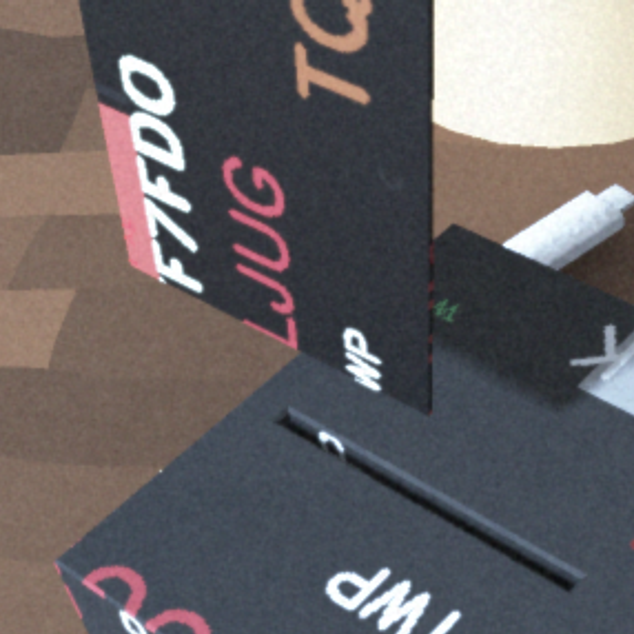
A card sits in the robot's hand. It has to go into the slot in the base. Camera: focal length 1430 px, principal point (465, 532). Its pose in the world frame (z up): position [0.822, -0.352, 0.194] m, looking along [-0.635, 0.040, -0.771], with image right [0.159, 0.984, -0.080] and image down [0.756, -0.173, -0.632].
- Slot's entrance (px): (419, 493)
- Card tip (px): (274, 336)
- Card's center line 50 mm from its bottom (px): (239, 9)
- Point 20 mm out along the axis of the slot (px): (404, 396)
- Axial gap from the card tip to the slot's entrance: 20 mm
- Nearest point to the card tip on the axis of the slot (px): (404, 398)
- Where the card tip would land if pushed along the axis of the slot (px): (298, 431)
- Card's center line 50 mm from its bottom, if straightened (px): (195, 14)
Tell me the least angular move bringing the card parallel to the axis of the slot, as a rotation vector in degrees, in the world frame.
[6, 0, 0]
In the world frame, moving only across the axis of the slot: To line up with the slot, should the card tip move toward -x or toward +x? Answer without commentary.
+x
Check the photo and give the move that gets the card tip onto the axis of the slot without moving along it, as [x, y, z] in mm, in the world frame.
[16.6, 16.4, 0.0]
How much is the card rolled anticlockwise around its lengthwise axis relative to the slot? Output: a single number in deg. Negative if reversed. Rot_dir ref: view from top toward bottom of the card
4.6
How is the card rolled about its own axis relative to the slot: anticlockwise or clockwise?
Anticlockwise
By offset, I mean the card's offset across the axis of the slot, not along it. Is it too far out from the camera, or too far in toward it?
Too far out from the camera, 17 mm.
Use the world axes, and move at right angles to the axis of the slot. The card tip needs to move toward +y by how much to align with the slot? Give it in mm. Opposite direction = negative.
16
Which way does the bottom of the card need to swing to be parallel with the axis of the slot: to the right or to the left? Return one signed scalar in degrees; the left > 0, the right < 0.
-5.9
